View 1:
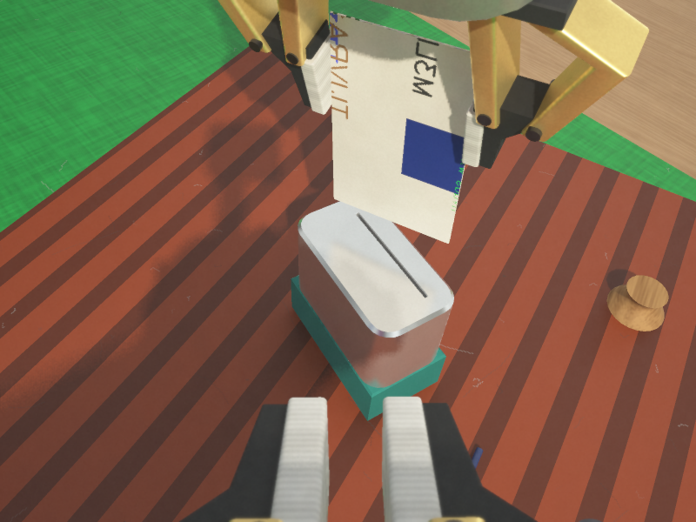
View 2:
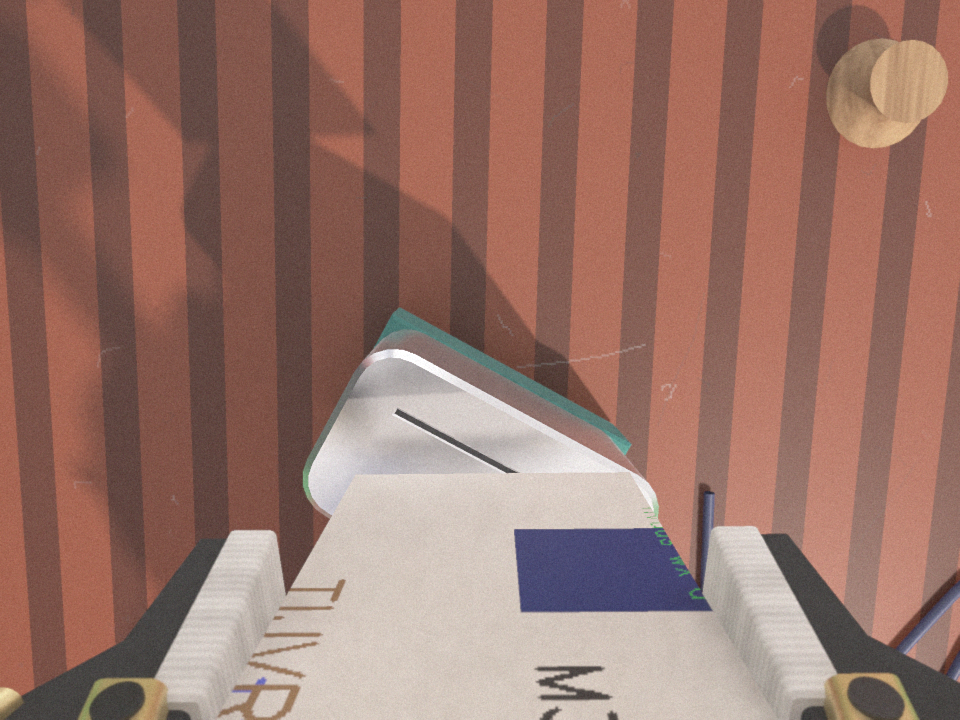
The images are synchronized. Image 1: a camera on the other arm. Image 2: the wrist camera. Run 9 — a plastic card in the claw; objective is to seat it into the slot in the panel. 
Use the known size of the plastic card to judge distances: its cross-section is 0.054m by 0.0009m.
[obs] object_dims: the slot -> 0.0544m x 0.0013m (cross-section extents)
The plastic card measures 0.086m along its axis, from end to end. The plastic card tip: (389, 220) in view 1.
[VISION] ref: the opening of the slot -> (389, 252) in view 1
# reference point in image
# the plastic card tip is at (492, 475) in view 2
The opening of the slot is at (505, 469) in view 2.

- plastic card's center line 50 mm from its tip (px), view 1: (397, 125)
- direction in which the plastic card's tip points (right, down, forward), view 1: [0.00, 0.63, 0.78]
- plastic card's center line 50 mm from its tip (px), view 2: (493, 597)
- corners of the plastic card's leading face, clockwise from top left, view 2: (362, 474), (622, 471), (622, 476), (362, 478)
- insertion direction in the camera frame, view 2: [-0.04, -0.14, 0.99]
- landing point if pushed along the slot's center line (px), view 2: (489, 454)
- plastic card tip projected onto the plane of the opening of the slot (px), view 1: (386, 244)
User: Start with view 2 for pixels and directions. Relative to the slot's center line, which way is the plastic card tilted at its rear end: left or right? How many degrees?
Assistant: left, 3 degrees
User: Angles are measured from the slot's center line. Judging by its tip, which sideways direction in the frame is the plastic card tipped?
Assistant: Right
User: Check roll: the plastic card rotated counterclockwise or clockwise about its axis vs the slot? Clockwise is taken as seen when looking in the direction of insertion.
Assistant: counterclockwise
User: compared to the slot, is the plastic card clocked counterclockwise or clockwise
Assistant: counterclockwise
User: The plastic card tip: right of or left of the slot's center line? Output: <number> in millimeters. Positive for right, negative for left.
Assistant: -2.9
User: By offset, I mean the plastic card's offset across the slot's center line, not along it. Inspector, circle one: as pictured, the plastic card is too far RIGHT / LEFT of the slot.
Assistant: Left
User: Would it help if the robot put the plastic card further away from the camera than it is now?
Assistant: Yes
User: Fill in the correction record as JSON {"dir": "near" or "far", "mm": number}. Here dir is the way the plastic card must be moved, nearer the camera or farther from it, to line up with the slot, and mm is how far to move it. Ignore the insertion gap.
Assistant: {"dir": "far", "mm": 4.2}
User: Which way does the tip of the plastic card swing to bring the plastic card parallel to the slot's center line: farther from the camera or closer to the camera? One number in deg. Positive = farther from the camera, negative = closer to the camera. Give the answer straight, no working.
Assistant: 1
